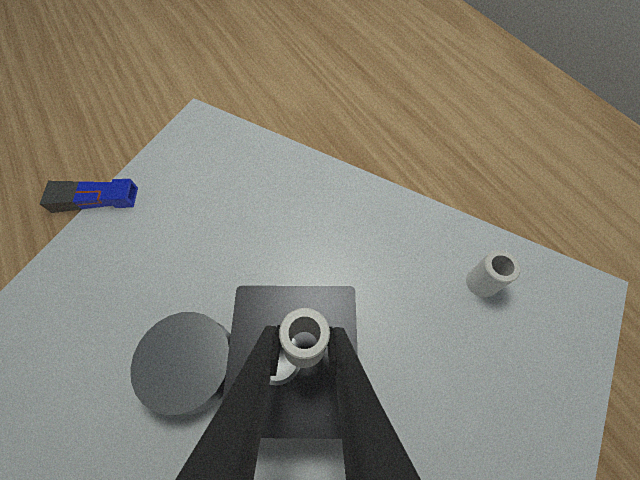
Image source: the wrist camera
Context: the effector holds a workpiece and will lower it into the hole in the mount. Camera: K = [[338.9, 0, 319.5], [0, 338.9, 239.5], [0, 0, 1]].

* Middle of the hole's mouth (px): (277,358)
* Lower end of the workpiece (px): (304,345)
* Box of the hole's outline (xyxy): [256, 337, 297, 380]
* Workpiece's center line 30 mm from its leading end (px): (304,333)
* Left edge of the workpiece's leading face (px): (283,345)
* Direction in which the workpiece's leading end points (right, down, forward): [-0.05, 0.45, 0.89]
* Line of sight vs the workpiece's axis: 10 degrees
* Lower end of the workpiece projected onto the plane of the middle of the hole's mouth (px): (305,349)
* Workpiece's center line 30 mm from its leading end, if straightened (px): (300,333)
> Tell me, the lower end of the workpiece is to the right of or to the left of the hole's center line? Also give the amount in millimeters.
Right, 14.8 mm
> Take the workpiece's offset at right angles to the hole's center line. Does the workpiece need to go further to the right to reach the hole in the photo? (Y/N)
N
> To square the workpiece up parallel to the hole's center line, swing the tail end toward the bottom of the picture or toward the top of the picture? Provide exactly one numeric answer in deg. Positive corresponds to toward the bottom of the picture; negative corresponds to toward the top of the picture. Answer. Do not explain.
1
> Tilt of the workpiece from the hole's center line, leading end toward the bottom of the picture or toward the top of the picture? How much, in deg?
Down, 1 degree
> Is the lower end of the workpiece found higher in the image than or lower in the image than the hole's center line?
Higher
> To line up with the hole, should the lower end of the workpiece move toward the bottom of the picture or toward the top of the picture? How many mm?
Down, 4.4 mm
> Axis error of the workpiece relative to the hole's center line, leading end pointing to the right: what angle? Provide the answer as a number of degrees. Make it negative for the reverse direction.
-4
